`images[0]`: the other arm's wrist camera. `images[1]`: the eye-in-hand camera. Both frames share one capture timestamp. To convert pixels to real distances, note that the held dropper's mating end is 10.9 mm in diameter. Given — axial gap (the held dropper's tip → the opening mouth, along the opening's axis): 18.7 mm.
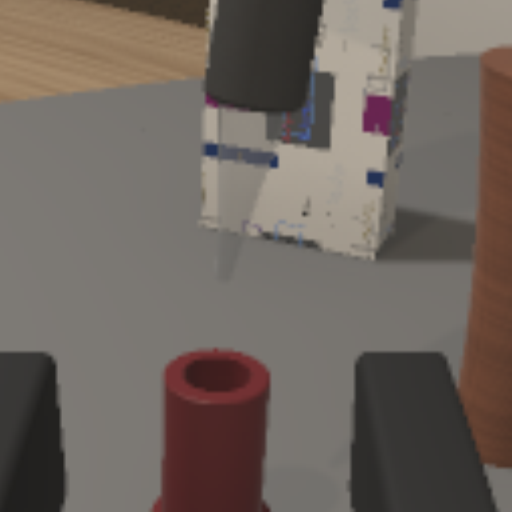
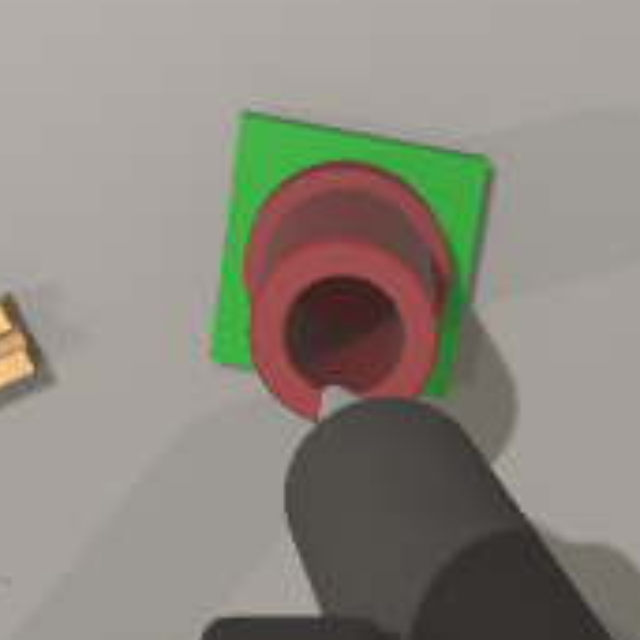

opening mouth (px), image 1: [217, 374]
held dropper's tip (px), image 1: [223, 279]
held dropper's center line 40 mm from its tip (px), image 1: [264, 37]
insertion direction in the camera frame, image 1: [-0.05, 0.84, 0.54]
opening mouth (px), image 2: [343, 335]
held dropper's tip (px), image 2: [334, 397]
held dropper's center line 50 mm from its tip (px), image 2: [429, 576]
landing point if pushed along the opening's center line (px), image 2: [336, 349]
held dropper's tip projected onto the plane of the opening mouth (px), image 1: [218, 378]
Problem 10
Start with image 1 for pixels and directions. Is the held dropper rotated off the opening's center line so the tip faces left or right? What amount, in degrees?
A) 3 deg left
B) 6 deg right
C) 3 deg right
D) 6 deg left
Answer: D
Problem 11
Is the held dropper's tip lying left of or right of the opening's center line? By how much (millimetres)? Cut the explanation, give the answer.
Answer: 0 mm
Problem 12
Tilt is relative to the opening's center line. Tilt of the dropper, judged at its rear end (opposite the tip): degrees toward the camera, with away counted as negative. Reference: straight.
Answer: -5°
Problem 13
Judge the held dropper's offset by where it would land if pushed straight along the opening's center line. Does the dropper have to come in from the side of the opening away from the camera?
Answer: No
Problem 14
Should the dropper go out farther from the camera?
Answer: Yes
